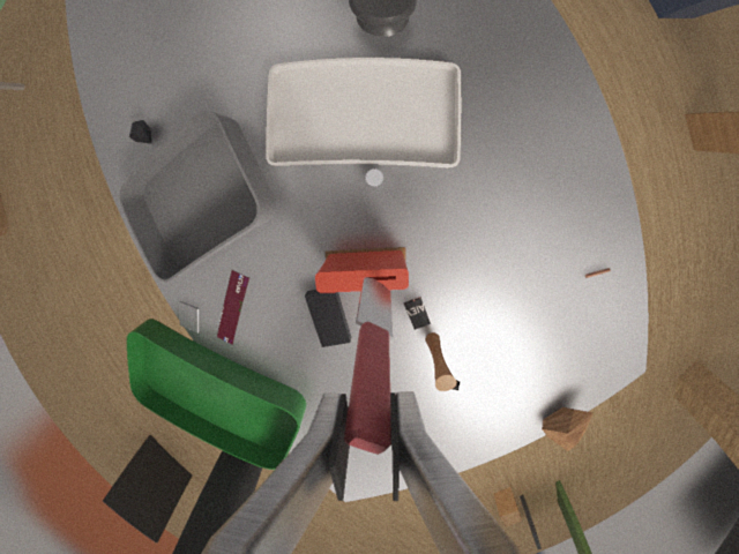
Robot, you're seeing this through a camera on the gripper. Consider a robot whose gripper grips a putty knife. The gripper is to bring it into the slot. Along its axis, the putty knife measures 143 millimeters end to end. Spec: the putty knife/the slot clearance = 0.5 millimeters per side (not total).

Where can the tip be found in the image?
(377, 281)
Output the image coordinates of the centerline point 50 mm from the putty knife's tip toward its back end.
(375, 313)
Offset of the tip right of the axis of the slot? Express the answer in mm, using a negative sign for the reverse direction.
-2.9
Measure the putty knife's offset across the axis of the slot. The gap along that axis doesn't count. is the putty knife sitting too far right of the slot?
no
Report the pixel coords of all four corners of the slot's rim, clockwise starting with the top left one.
(365, 277), (395, 275), (396, 279), (366, 281)
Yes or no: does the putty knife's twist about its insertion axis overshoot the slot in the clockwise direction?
Yes
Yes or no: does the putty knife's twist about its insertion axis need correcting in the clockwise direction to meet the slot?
No
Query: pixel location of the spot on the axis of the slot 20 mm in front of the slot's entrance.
(381, 287)
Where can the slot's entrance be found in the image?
(381, 278)
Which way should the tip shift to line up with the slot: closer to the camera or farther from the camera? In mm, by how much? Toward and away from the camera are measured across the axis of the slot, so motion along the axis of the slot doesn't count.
closer, 0.8 mm
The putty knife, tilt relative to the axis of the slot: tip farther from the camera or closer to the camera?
closer
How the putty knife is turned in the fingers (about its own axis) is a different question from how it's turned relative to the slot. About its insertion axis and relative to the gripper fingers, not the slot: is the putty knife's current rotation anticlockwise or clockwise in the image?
clockwise
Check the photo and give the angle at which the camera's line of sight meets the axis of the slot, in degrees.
19°
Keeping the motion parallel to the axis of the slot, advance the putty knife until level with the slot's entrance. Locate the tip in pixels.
(377, 279)
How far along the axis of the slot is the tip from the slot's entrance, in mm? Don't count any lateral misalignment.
Hard to tell from this far: roughly 0 to 13 mm. A closer look would settle it.
